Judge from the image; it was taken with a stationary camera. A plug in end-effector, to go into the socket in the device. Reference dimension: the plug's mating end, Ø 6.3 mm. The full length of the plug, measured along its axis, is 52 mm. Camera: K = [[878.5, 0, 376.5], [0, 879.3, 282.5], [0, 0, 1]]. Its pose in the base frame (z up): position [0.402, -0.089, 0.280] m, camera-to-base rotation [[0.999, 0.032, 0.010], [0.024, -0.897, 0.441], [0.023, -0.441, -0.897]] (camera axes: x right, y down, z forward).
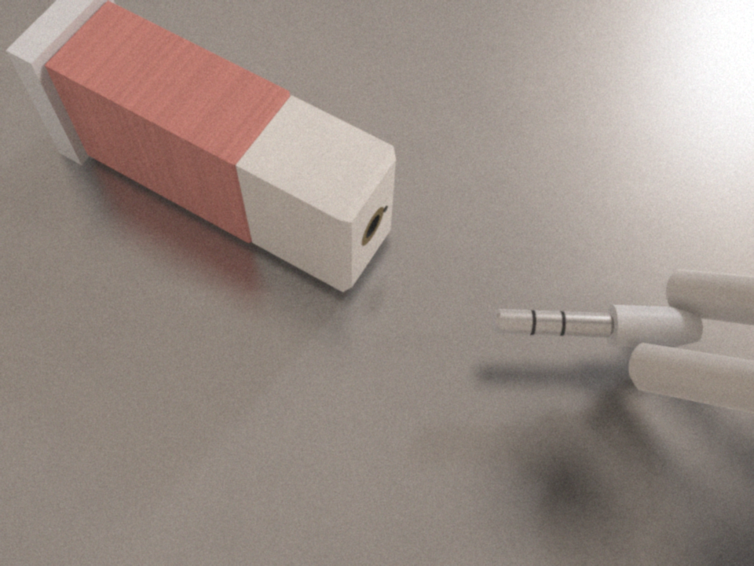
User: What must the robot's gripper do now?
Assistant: Tilt the plug's back end 25.6 degrees toward the bottom of the picture and 15.1 degrees toward the viewer, pivoting on its leading end. Move the plug 7.0 mm toward the top of the picture. Then guide it straight in.
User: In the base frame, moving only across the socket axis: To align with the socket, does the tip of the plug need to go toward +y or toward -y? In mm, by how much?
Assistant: +y, 5.4 mm
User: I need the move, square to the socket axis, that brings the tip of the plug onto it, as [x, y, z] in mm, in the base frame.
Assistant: [3.0, 5.4, 3.1]
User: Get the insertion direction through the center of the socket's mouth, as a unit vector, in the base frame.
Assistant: [-0.87, 0.49, 0.00]
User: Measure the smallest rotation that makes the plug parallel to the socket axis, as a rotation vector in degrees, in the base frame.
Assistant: [-1, -1, -29]
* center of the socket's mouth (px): (372, 226)
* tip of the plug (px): (494, 321)
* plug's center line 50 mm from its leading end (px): (689, 328)
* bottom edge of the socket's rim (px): (366, 238)
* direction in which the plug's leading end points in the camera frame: [-1.00, -0.04, -0.03]
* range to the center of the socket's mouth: 23.1 cm
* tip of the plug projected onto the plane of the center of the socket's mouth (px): (360, 249)
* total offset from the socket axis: 7.0 mm
